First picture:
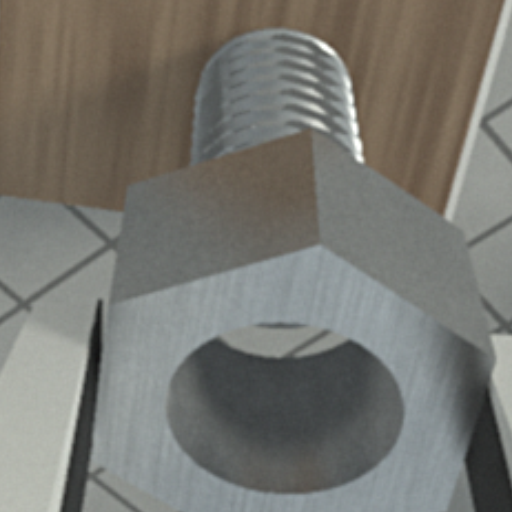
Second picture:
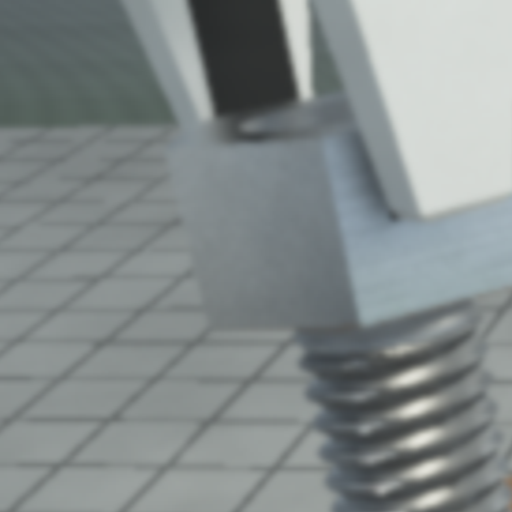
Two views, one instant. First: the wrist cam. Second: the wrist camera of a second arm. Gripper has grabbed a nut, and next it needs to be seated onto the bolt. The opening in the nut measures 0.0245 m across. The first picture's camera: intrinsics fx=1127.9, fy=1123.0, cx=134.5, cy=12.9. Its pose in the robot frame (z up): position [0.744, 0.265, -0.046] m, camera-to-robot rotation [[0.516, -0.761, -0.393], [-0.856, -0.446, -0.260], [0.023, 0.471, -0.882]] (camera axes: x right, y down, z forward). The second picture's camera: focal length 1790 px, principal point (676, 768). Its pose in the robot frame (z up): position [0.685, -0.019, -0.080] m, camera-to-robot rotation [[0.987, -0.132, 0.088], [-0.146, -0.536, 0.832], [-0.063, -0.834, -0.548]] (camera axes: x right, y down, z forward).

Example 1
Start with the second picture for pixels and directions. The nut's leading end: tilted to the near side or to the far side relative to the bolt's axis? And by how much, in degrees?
0°
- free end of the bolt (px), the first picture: (279, 261)
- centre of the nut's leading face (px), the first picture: (279, 280)
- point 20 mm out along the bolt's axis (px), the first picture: (282, 384)
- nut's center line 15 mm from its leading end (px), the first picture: (282, 373)
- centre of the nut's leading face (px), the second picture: (379, 285)
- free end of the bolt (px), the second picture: (385, 314)
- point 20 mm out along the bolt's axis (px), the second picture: (350, 145)
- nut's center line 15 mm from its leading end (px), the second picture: (353, 158)
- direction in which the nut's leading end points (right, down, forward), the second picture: [0.13, 0.88, 0.46]
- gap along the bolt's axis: 4 mm
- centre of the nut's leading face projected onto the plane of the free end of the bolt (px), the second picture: (385, 314)
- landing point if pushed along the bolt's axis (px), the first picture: (279, 261)
